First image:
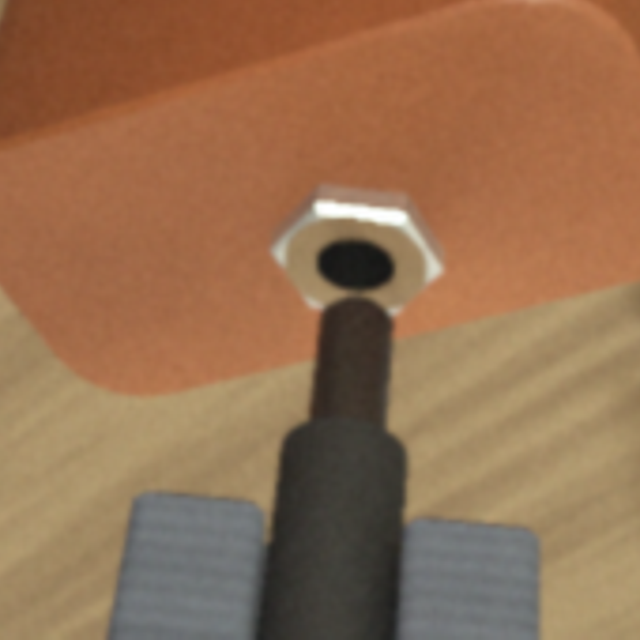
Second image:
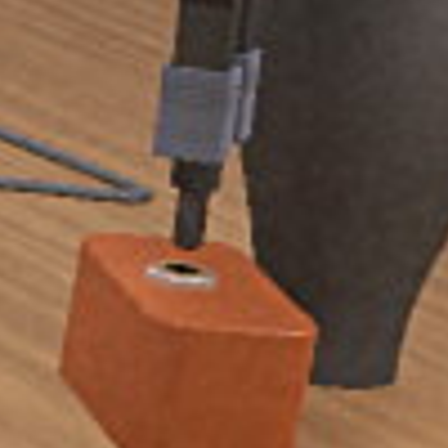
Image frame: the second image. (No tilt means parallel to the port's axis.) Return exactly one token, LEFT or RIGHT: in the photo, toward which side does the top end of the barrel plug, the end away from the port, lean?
LEFT
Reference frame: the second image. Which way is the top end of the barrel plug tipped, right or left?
It's tipped left.
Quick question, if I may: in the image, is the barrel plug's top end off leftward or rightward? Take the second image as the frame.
It is off 3.2° leftward.
